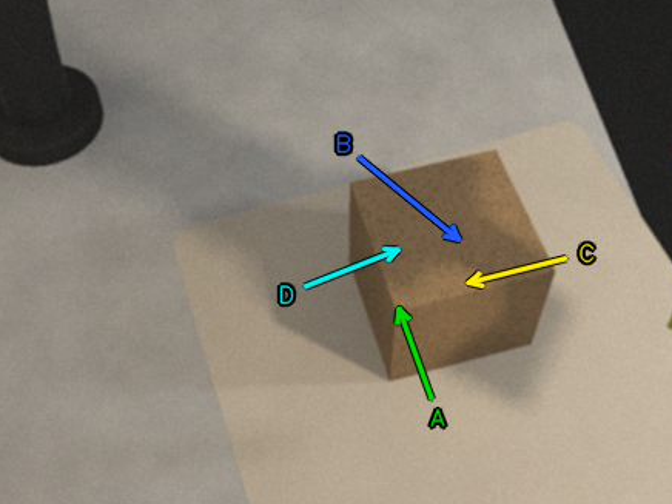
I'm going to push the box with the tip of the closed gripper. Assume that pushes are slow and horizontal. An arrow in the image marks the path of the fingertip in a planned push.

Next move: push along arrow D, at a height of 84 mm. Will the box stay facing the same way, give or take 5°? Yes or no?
Yes
